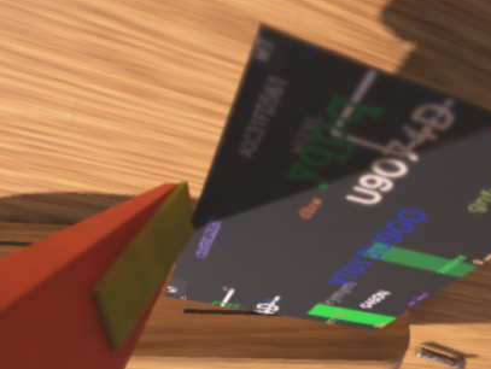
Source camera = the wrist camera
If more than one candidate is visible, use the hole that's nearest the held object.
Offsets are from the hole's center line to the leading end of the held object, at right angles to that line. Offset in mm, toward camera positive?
4.7 mm
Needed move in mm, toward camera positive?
-4.7 mm
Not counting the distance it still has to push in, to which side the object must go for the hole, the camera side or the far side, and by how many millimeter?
To the far side, 4.7 mm.
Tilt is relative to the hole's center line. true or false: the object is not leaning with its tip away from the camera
false
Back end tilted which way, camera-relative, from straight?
Toward the camera.
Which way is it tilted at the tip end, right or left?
left
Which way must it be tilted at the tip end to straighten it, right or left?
right
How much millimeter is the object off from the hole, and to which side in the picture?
1.7 mm to the left
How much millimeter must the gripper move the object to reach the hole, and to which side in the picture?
1.7 mm to the right
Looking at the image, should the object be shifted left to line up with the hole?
No
